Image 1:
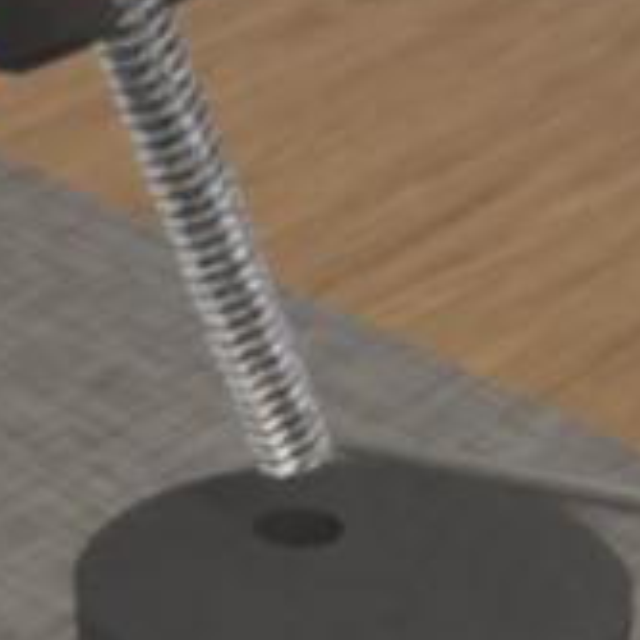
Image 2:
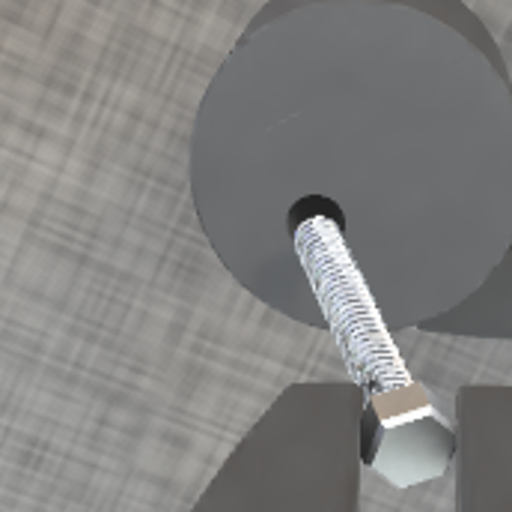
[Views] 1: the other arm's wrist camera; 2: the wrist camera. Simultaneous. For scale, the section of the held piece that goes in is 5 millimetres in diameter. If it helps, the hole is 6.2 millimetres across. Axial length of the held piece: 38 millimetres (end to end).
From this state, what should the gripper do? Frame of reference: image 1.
Swing the held piece's rear end 19 degrees to the right and 11 degrees away from the viewer, pivoting on its tip. Then slide it straight in.
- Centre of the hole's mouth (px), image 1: (297, 527)
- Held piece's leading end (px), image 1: (296, 457)
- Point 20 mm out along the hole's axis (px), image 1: (302, 226)
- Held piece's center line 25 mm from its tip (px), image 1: (161, 103)
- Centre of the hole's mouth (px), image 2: (315, 223)
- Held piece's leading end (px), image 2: (316, 236)
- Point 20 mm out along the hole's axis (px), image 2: (303, 278)
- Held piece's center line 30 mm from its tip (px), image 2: (392, 401)
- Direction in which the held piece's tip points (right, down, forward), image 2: [-0.31, -0.57, 0.76]
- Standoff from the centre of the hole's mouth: 5.0 mm
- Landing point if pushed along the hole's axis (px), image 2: (319, 223)
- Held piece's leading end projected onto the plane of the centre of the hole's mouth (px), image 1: (295, 529)
